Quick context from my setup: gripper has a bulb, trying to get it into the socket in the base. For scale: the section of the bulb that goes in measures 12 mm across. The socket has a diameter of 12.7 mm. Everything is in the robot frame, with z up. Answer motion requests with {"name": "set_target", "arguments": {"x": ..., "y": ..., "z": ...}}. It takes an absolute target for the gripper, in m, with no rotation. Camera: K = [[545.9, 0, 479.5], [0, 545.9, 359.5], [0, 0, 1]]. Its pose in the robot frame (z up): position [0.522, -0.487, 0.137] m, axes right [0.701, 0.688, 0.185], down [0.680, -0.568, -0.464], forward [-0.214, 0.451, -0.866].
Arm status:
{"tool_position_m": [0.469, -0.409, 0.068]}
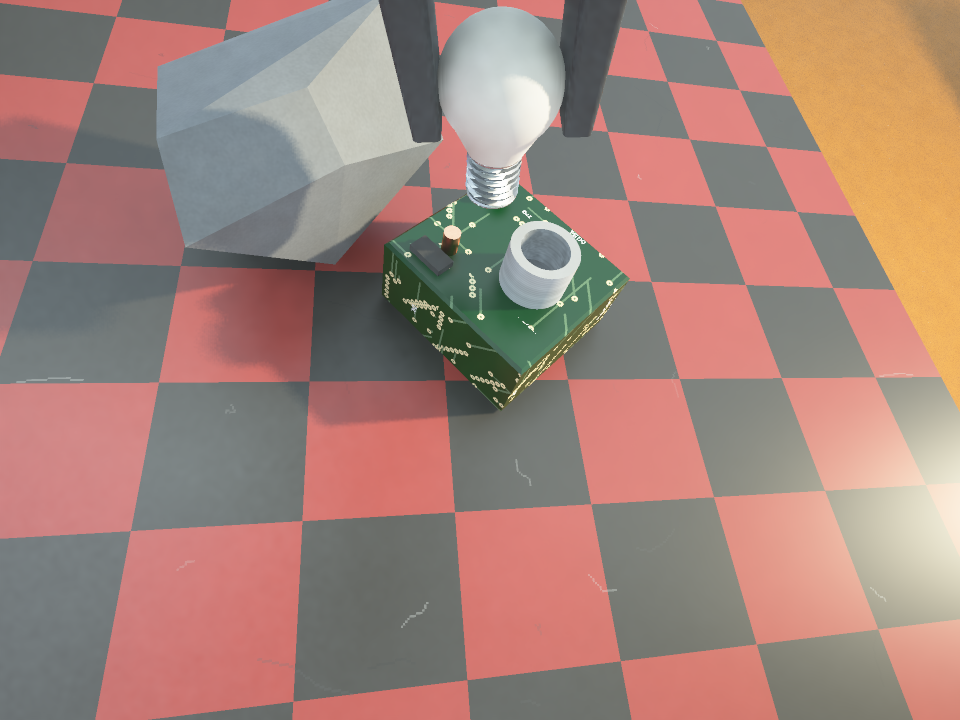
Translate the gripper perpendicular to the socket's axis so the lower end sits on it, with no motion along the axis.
{"name": "set_target", "arguments": {"x": 0.484, "y": -0.402, "z": 0.068}}

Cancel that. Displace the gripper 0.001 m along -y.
{"name": "set_target", "arguments": {"x": 0.469, "y": -0.410, "z": 0.068}}
